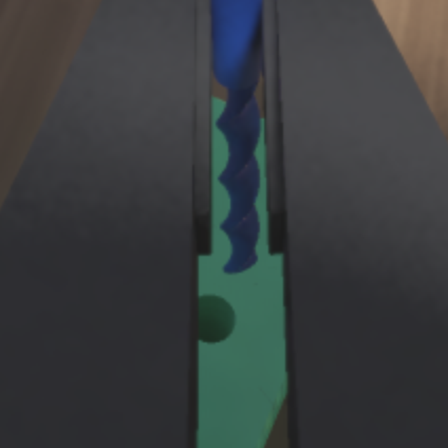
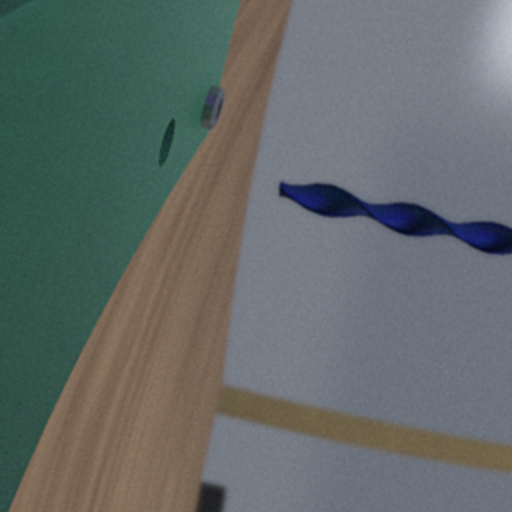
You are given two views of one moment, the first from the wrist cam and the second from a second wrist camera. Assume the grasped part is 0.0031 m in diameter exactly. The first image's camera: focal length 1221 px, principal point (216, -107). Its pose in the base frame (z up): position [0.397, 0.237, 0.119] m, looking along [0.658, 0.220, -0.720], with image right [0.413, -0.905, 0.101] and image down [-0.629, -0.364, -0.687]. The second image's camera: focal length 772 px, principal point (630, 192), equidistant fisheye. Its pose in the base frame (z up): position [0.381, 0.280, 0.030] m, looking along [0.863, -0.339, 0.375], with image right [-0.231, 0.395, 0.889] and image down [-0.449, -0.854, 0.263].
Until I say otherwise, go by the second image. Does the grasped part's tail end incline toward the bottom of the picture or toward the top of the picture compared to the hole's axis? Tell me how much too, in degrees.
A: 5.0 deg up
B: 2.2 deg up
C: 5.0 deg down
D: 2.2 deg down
B

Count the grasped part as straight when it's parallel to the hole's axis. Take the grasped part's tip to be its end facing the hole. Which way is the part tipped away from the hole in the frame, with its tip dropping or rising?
dropping

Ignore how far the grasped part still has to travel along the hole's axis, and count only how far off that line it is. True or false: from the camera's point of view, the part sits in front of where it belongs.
False

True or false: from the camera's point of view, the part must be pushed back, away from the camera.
False

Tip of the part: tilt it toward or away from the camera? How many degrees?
Toward, 7.2°

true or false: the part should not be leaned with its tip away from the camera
true
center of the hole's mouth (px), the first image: (210, 318)
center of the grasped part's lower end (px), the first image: (240, 263)
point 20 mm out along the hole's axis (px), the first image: (236, 204)
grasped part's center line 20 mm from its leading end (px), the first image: (238, 140)
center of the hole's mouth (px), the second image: (167, 142)
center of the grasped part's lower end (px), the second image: (280, 189)
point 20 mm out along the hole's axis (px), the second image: (375, 202)
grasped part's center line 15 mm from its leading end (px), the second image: (439, 226)
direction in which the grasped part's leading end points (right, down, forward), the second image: [-0.94, -0.22, -0.26]
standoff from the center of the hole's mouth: 11.3 mm
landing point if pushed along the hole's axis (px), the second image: (165, 155)
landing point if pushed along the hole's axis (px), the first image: (225, 323)

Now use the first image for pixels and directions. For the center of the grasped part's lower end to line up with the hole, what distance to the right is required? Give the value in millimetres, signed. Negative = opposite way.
-1.4
